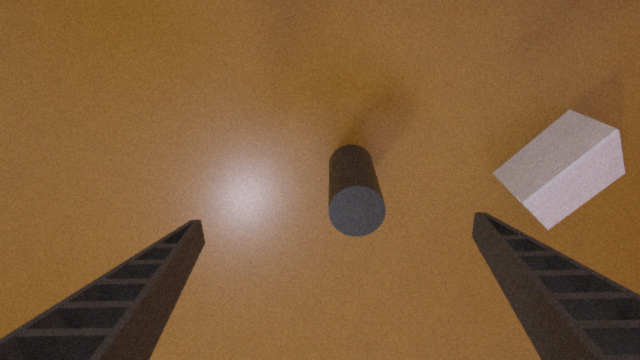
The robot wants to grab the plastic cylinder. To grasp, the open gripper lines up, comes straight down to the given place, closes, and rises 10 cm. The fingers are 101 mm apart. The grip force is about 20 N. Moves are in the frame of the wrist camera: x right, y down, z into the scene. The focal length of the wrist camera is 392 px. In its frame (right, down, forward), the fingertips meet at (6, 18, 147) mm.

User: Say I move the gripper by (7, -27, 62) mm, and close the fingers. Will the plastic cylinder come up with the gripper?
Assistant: Yes

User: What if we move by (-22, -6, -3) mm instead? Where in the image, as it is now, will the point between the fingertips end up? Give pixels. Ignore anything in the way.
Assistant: (276, 212)

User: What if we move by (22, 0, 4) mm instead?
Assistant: (392, 226)

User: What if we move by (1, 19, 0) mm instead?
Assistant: (338, 279)

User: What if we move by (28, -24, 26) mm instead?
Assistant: (397, 165)

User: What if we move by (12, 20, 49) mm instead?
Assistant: (356, 255)

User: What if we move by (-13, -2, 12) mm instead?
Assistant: (304, 218)

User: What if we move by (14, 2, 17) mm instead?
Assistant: (368, 228)

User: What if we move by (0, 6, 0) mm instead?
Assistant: (336, 244)
